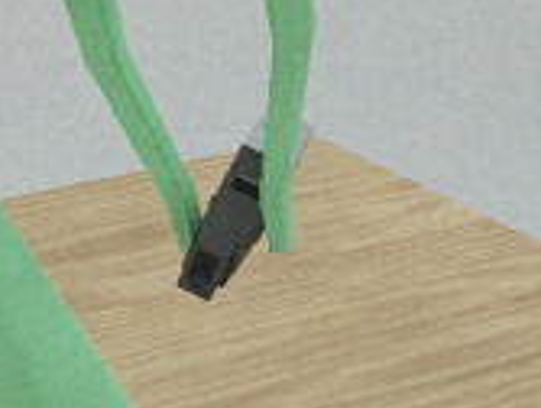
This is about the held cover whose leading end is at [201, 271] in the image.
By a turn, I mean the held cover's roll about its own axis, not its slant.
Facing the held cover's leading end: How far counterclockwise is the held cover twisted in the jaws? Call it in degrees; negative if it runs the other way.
-30
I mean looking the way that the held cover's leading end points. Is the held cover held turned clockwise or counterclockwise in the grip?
counterclockwise
